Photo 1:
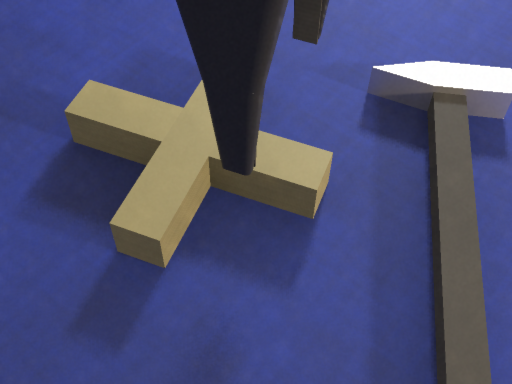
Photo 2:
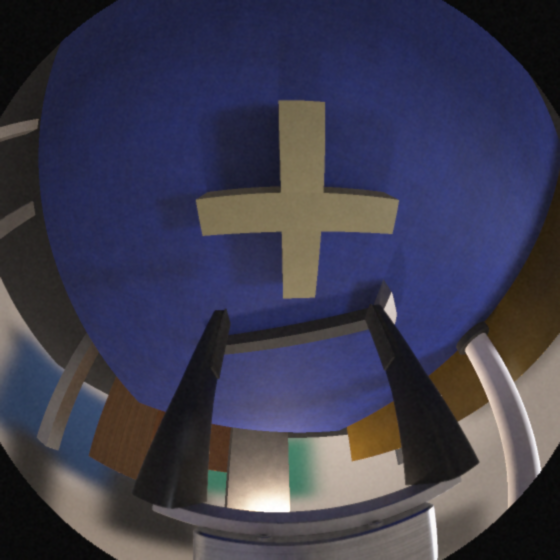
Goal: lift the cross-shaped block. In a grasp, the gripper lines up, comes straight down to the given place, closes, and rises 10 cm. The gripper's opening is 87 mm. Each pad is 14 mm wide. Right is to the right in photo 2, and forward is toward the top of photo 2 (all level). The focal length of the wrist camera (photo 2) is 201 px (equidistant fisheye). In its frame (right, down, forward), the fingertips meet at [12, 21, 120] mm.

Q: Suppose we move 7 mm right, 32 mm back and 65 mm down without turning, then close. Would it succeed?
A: Yes

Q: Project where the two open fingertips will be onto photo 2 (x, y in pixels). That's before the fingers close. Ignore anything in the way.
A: [253, 290] and [343, 287]

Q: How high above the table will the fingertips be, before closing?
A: 10 mm

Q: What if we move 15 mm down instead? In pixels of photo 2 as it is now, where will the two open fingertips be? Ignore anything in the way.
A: [232, 300] and [360, 296]

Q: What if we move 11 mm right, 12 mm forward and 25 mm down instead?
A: [248, 276] and [372, 273]

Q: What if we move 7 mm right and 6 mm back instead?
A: [240, 323] and [373, 317]

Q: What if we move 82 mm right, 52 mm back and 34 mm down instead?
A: [334, 327] and [410, 320]
